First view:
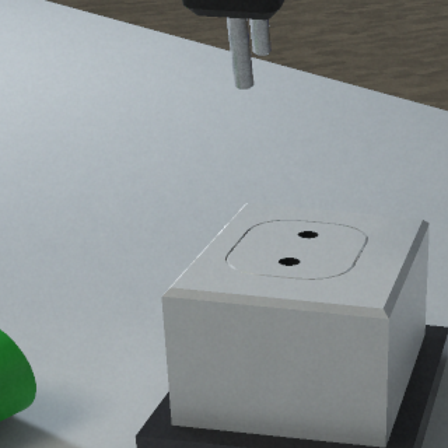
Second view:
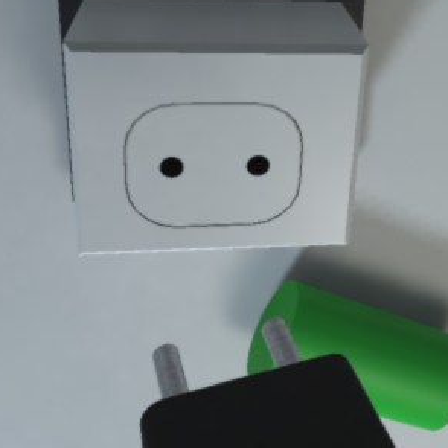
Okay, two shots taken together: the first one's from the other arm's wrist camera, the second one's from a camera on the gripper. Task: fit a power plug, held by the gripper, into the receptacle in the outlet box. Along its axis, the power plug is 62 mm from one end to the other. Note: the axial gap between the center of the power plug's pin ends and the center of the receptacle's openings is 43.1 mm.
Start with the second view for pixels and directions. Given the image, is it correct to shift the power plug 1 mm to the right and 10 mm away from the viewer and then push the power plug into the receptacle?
No. That move goes the wrong way. Tilt the power plug's back end 12 degrees to the left, pivoting on its tip. Twist it 3 degrees clockwise, as seen from its back end. Shift the power plug 1 mm to the right and 10 mm toward the viewer. Then slide it straight in.
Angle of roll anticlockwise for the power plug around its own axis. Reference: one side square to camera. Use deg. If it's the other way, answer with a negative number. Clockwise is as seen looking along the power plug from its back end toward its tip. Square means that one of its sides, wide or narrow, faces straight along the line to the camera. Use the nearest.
-12
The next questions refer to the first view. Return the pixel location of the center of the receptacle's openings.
(299, 247)
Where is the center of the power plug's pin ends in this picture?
(253, 69)
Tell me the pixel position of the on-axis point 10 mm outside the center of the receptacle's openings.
(298, 209)
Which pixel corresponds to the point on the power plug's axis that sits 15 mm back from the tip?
(247, 5)
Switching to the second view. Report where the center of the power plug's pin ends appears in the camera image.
(220, 338)
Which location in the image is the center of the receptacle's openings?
(215, 166)
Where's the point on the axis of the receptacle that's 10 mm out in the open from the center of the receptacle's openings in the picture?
(216, 189)
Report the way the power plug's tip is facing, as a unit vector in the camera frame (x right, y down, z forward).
[-0.36, -0.38, 0.85]
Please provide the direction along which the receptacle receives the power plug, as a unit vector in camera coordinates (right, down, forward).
[-0.17, -0.38, 0.91]
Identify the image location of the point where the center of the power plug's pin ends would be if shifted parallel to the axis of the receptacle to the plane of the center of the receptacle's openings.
(214, 205)
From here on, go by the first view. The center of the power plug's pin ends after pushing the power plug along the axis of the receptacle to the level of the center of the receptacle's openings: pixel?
(259, 243)
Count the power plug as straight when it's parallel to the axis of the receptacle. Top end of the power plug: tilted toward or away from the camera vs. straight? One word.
toward
